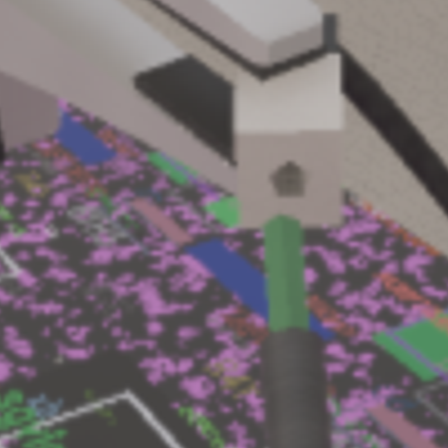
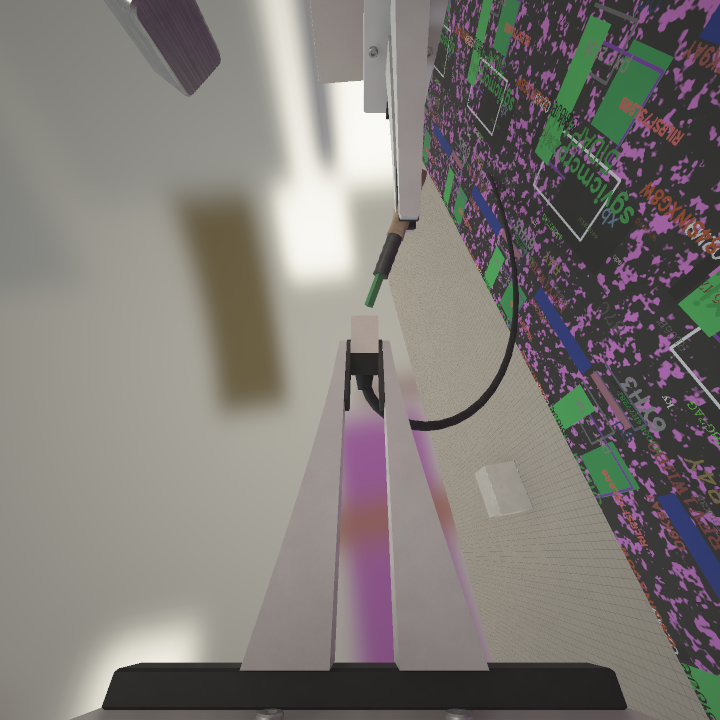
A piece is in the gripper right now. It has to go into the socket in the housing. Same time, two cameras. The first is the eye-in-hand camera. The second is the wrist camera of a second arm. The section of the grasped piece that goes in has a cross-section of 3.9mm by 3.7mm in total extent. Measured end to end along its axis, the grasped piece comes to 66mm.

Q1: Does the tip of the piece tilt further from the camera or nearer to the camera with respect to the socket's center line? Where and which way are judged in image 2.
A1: nearer

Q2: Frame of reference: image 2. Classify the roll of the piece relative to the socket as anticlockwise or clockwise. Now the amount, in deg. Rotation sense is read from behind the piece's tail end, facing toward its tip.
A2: Can't tell exactly from this view: probably between 2° clockwise and 26° anticlockwise. A closer look or another angle would help.

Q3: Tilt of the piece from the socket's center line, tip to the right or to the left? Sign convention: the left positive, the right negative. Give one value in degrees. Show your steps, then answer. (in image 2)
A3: Tip at (369, 306)
30 mm back along its center line: (392, 242)
If it were straight, that would be at (368, 236)
The difference has a component of 24.1 px to the right
At about 2.33 px/mm, that's 24.1 / 2.33 = 10.3 mm
Its tail end leans asin(10.3 / 30) = 20° that way, so its tip points to the left
So: +20

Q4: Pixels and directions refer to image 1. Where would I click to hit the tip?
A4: (281, 225)

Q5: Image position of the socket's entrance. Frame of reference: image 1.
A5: (290, 180)

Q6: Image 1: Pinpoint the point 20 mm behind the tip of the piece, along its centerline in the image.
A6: (295, 399)

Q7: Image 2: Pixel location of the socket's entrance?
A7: (364, 318)

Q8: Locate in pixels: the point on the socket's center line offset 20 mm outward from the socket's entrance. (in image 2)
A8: (364, 271)

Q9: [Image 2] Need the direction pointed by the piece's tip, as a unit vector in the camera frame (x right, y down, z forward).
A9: [-0.34, 0.93, -0.12]

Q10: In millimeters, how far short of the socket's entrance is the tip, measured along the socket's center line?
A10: 5.0 mm

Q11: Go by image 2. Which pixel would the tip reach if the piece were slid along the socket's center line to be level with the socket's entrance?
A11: (369, 317)

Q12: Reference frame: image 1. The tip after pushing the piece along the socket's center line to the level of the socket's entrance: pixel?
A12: (281, 197)
